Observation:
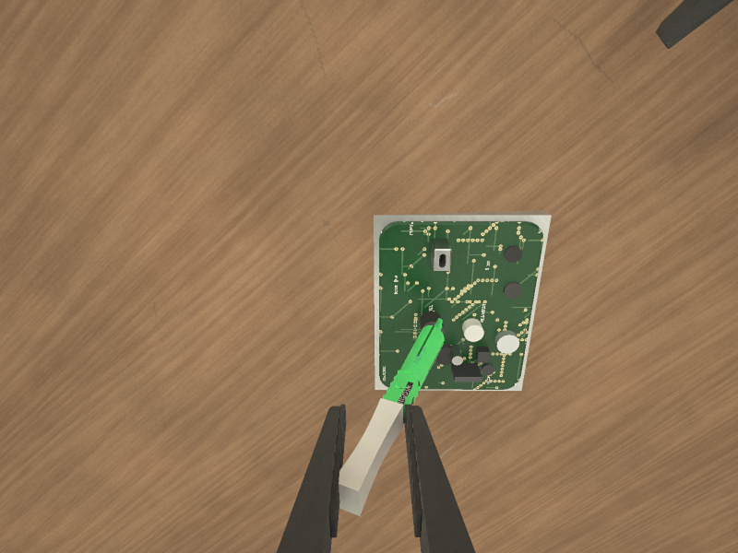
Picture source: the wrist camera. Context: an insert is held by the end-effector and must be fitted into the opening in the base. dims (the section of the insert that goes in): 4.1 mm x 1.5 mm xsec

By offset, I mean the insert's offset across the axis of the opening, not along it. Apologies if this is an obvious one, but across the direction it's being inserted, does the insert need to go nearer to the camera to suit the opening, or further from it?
nearer
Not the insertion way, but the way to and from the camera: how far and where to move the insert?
20.9 mm closer to the camera
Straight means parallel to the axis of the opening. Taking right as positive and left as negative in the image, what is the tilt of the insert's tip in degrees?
22°
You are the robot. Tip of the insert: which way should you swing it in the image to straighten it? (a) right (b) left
b
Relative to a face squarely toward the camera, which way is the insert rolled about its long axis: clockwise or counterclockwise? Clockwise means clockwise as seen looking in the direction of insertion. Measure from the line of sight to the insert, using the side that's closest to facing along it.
Counterclockwise
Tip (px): (439, 323)
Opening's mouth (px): (442, 260)
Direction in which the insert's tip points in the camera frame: [0.39, -0.43, 0.81]
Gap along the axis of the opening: 1.3 mm
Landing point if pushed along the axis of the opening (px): (439, 321)
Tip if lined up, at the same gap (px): (443, 262)
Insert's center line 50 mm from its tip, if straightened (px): (465, 437)
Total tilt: 22 degrees
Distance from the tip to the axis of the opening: 21.7 mm
